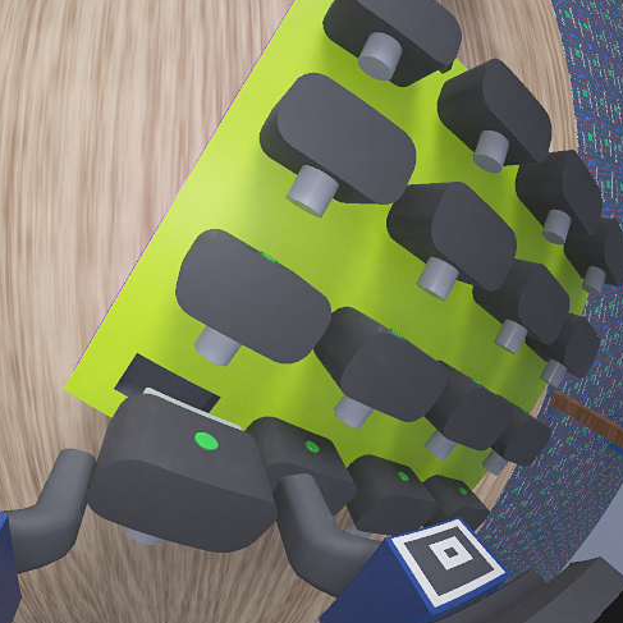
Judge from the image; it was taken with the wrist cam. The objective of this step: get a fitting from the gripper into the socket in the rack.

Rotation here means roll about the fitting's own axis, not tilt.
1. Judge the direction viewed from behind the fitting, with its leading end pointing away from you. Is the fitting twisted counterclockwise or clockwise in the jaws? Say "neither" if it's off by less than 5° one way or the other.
clockwise
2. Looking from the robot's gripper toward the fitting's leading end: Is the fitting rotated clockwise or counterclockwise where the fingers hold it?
clockwise
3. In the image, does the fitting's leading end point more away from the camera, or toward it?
away
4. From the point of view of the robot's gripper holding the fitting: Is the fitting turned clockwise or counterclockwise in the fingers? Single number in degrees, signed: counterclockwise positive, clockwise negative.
-18.1
